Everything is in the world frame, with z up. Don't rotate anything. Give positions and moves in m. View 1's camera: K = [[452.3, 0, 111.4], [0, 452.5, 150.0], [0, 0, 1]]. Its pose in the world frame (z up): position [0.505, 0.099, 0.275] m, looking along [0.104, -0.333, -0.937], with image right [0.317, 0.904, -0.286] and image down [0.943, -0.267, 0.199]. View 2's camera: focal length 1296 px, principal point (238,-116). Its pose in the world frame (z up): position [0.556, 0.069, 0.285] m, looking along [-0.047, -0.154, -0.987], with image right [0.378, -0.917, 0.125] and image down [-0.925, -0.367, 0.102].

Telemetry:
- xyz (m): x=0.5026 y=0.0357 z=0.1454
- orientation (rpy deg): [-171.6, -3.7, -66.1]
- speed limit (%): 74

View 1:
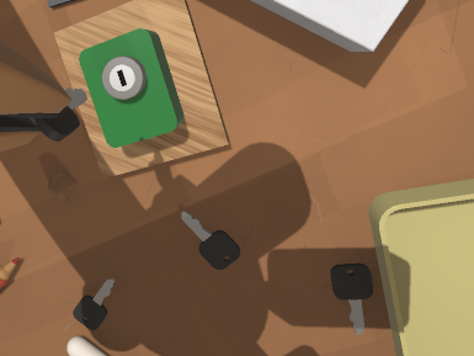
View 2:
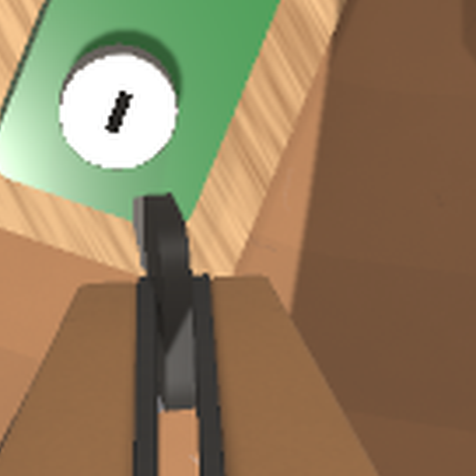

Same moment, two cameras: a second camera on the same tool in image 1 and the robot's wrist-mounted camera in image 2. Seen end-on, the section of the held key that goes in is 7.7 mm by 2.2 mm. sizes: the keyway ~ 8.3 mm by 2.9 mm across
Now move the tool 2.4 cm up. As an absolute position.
x=0.5026 y=0.0357 z=0.1694
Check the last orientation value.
[-171.6, -3.7, -66.1]
